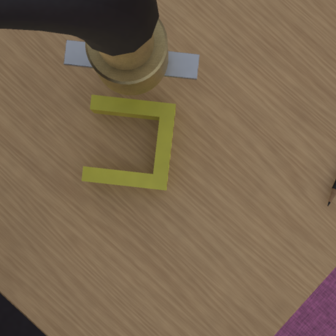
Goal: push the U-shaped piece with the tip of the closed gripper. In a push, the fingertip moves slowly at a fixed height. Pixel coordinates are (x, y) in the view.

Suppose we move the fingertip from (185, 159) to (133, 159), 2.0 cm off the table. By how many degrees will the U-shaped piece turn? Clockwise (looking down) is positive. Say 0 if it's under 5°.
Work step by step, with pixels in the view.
In the view, it goes mostly left.
The center of mass is at (138, 144).
The push's line passes below the center of mass.
Pushing left, below the center of mass, turns it clockwise.
Answer: 21
